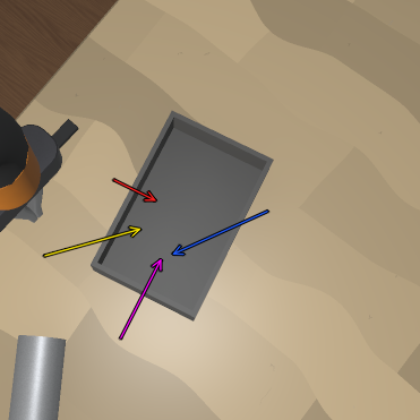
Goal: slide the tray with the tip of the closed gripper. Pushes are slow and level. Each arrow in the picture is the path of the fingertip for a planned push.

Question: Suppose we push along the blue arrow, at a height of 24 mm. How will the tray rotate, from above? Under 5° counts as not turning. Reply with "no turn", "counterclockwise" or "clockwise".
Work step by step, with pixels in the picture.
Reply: The push goes from [267, 211] to [173, 253].
In the picture, it goes mostly left.
The center of mass is at [182, 216].
The push's line passes below the center of mass.
Pushing left, below the center of mass, turns it clockwise.
Answer: clockwise
